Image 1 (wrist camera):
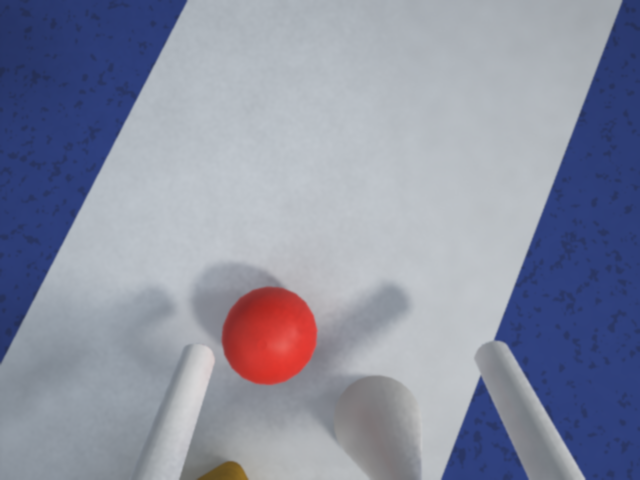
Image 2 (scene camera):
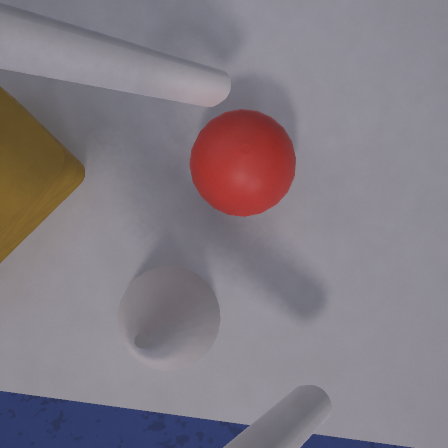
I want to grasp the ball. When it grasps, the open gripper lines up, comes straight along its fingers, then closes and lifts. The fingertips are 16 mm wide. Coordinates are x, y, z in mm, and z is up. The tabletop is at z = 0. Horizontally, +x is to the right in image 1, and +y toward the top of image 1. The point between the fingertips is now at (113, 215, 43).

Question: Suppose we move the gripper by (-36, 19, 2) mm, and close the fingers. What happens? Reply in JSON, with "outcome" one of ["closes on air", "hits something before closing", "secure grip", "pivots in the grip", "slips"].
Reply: {"outcome": "slips"}

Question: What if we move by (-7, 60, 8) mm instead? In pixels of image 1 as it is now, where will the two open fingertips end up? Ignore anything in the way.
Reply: (194, 204) and (460, 202)

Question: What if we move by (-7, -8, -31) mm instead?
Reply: (221, 352) and (432, 351)

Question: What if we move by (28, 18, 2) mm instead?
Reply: (282, 309) and (542, 307)

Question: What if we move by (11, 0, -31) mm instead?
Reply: (256, 336) and (466, 334)

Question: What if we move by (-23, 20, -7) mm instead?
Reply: (169, 301) and (412, 299)

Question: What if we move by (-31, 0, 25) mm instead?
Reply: (97, 372) and (418, 370)

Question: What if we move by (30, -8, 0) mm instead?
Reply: (286, 372) and (547, 370)
